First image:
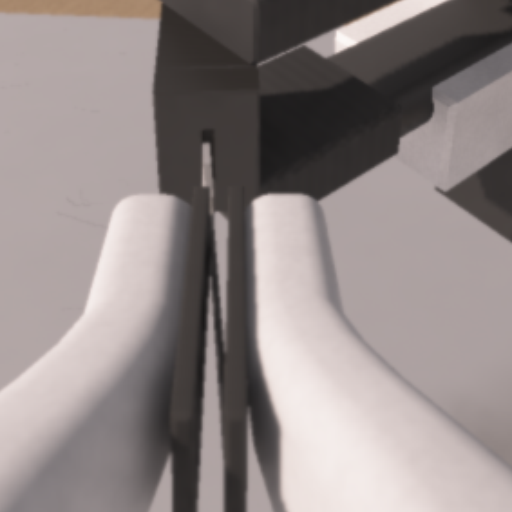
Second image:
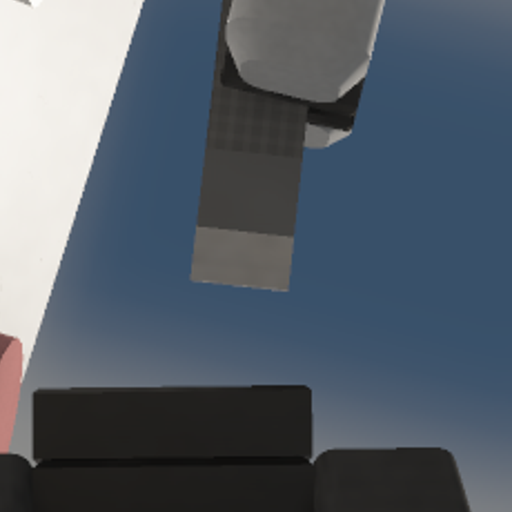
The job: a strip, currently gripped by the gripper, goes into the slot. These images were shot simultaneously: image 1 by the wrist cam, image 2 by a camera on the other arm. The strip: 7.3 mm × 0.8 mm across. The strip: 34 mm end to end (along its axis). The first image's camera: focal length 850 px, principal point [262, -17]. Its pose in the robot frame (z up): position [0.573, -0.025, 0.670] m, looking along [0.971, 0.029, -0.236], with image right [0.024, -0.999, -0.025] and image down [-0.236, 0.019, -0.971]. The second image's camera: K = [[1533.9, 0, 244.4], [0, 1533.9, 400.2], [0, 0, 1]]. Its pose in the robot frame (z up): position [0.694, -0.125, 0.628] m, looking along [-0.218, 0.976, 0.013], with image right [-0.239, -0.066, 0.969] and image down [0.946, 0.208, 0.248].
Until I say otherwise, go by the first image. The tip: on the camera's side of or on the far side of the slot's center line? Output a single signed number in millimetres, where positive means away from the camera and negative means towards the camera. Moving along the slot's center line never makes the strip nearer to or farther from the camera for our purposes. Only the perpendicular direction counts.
-4.9
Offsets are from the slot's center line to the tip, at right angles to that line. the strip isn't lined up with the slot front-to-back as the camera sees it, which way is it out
forward, toward the camera
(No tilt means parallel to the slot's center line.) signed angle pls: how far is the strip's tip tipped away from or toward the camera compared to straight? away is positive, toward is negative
+7°
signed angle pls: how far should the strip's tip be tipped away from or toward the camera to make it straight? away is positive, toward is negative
-7°
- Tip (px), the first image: [206, 171]
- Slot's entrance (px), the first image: [208, 156]
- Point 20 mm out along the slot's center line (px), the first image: [207, 282]
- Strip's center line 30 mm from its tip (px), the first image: [222, 384]
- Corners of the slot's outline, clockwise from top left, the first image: [202, 131], [212, 131], [213, 180], [204, 180]
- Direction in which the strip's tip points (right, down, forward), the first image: [-0.10, -0.36, 0.93]
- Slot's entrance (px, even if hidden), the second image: [173, 398]
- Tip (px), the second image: [239, 285]
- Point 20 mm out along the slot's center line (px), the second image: [171, 136]
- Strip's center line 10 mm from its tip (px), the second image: [253, 154]
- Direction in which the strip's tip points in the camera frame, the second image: [-0.11, 0.99, -0.09]
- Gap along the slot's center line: 8.5 mm
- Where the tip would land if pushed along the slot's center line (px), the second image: [241, 398]
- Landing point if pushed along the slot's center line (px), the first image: [206, 124]
